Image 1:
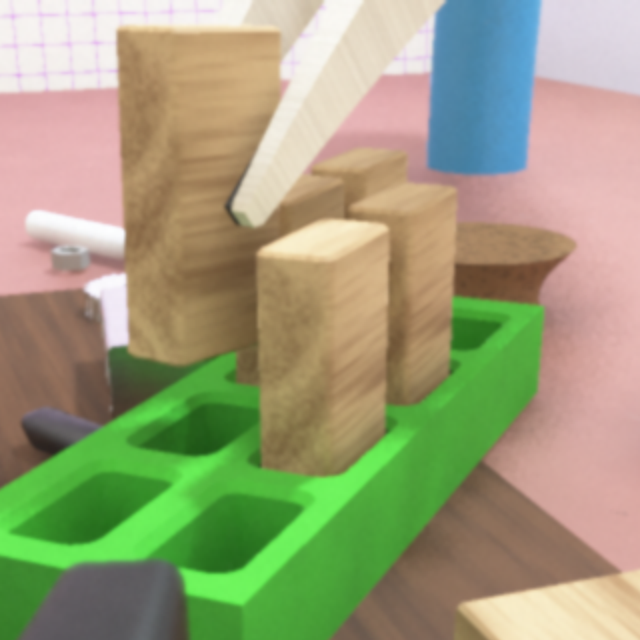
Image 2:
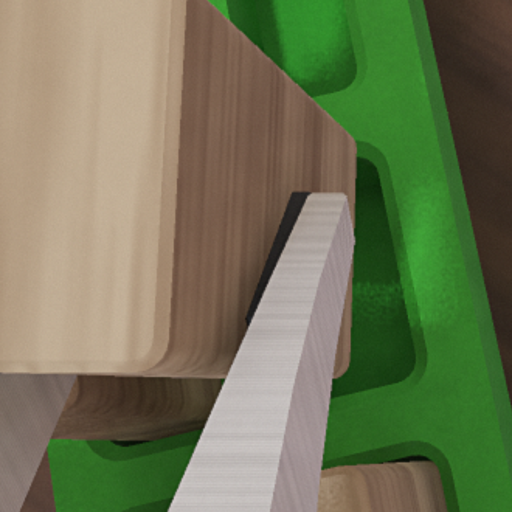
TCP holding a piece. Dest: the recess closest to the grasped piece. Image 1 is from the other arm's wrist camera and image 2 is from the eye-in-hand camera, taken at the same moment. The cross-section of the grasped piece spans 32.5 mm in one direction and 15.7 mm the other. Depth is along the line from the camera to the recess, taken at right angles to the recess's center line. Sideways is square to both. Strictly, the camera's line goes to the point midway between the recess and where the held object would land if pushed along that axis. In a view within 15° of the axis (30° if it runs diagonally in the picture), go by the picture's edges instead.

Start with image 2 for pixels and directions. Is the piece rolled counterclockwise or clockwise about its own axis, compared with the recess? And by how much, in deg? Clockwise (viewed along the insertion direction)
13° clockwise
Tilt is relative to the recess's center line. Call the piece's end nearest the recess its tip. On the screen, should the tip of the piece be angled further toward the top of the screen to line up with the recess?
No
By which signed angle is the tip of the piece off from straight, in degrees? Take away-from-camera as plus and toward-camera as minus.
+2°
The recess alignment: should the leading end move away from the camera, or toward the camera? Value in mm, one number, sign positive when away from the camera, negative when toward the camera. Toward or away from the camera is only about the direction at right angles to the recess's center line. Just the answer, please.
-1.1
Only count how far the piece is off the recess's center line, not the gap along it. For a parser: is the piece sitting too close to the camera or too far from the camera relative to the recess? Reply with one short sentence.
It is too far from the camera.
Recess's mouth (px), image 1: (205, 421)
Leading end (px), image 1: (205, 347)
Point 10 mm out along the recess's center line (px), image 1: (203, 377)
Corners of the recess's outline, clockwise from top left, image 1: (129, 442), (206, 392), (275, 402), (204, 454)
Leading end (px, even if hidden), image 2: (294, 253)
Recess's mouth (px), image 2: (334, 274)
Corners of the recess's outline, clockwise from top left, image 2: (254, 175), (371, 148), (417, 376), (296, 405)
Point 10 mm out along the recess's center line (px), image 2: (316, 263)
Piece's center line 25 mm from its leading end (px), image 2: (230, 226)
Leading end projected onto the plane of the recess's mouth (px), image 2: (327, 273)
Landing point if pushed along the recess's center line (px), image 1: (208, 423)
